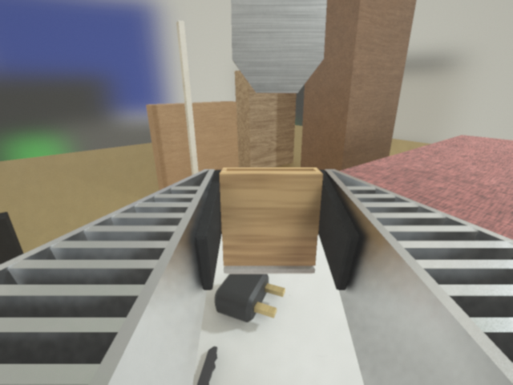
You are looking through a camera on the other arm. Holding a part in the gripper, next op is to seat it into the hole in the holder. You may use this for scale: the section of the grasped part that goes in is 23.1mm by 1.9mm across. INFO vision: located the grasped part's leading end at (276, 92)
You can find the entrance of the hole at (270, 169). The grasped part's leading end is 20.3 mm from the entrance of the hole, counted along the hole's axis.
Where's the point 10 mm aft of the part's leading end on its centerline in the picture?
(277, 51)
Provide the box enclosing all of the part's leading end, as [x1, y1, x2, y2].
[256, 92, 297, 93]
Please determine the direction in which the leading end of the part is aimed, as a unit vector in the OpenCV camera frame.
[0.00, 0.97, 0.22]
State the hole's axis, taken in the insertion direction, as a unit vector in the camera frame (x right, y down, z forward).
[0.00, 0.95, 0.30]
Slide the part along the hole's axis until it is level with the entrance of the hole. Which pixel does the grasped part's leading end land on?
(275, 168)
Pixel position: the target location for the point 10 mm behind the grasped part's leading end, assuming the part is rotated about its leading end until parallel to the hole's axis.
(277, 50)
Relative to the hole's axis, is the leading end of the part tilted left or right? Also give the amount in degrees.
0°
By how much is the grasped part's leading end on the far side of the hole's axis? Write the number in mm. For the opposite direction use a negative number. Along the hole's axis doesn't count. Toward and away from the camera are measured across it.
1
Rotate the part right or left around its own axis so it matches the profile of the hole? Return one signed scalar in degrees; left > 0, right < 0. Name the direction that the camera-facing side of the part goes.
0
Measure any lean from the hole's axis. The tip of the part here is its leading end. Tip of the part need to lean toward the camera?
No
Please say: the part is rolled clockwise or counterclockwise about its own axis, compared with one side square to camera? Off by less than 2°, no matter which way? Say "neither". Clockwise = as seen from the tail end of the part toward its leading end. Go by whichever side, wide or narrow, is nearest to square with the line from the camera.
Counterclockwise
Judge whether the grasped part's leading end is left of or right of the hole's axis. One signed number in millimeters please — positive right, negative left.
1
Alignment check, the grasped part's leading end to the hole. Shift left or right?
Left
